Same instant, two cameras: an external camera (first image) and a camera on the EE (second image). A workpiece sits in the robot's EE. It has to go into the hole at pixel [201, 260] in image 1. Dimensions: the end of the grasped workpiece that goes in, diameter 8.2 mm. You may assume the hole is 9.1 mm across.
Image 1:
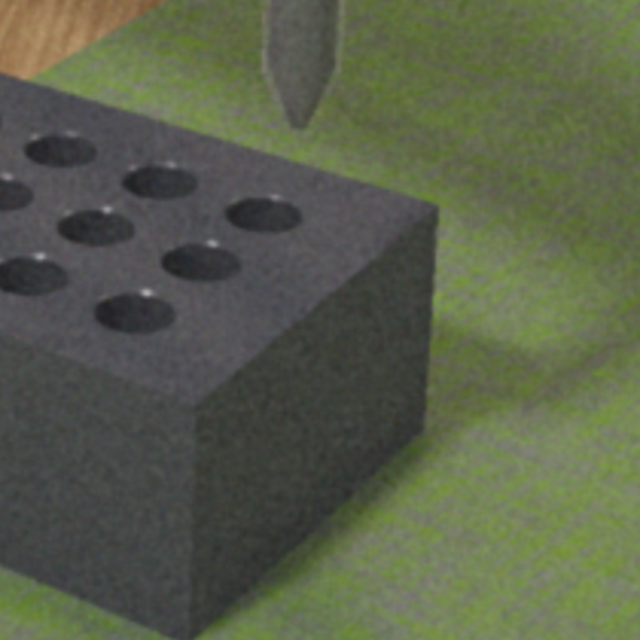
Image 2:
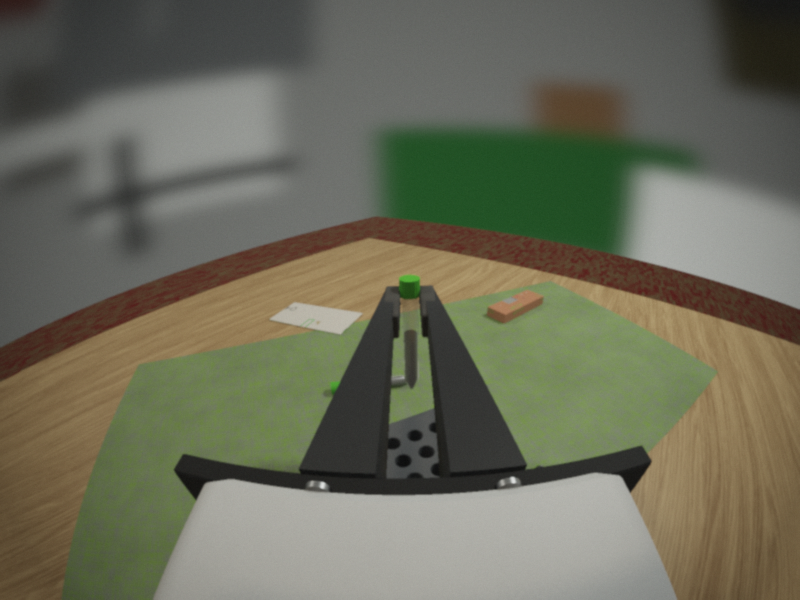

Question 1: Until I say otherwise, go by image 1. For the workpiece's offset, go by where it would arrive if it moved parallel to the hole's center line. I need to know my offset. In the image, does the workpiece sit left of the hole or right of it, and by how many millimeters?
Right of it, 10.0 mm

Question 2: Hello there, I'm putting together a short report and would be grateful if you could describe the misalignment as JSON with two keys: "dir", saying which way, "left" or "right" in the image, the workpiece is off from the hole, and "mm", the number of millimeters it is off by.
{"dir": "right", "mm": 10.0}

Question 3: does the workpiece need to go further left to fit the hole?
yes

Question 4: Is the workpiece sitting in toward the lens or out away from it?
in

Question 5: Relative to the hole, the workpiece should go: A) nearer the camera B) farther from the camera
B
